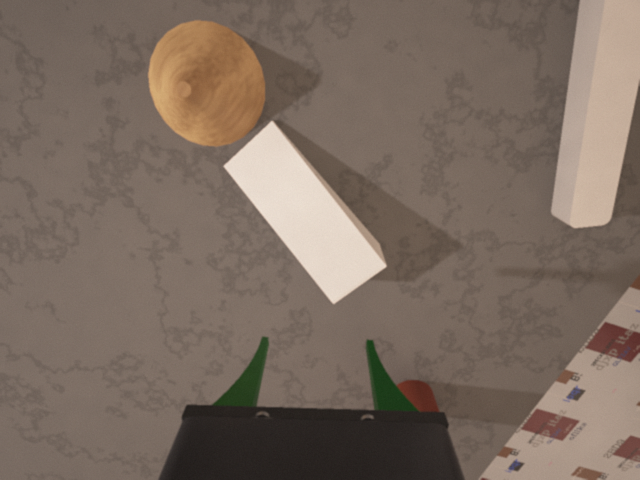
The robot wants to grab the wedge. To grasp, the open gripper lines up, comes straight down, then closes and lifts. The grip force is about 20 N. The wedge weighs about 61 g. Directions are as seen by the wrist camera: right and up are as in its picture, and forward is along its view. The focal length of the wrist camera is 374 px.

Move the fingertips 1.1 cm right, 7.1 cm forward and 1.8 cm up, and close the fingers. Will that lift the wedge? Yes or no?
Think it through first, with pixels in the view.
Open fingertips: (300, 283) and (369, 285)
Their height above the table: 0.8 cm
Way in: clear.
The fingers overlap it by 2.3 cm from their tips.
They only catch its edge, so the first finger pushes it aside.
Answer: No

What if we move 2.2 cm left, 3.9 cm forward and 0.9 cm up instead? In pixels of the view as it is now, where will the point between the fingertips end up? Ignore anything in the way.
(278, 307)

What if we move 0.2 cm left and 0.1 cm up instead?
(312, 339)
